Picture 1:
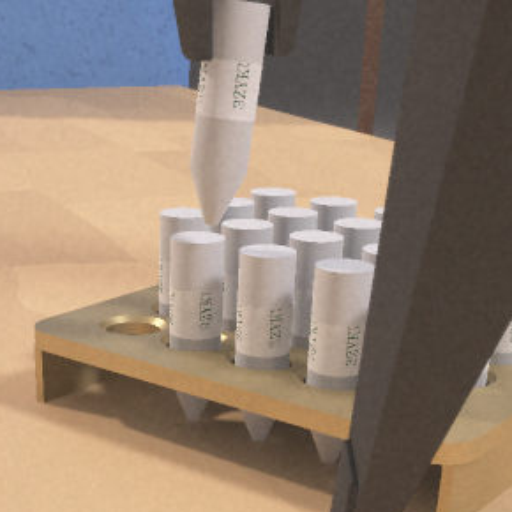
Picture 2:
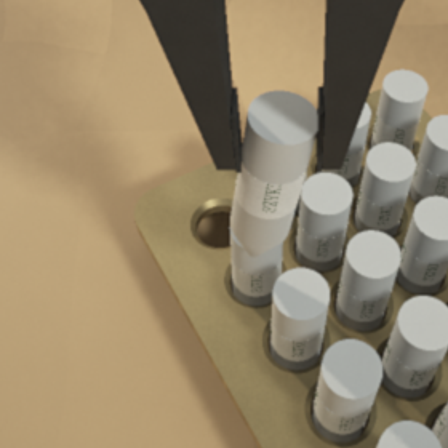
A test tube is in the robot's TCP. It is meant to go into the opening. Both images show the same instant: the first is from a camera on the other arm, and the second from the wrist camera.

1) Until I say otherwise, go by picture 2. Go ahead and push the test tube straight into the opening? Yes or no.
No. Swing the test tube's back end 7° left, pivoting on its lower end. Move the test tube 9 mm left and 31 mm to the far side. Then guide it straight in.
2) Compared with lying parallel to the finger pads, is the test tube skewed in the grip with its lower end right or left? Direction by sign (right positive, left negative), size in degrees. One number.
-9
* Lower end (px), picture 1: (211, 223)
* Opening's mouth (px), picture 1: (133, 324)
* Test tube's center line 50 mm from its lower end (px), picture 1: (239, 8)
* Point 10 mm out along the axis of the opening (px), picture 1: (133, 290)
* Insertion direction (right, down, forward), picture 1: [-0.01, 0.89, 0.46]
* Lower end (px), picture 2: (254, 251)
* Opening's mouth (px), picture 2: (221, 223)
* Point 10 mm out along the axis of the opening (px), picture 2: (219, 205)
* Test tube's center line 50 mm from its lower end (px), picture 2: (282, 122)
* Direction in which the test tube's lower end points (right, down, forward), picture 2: [-0.17, 0.63, 0.76]
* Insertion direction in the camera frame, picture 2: [-0.05, 0.63, 0.77]
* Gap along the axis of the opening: 34 mm
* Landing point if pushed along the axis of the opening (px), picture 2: (254, 311)
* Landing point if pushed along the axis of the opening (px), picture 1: (207, 352)
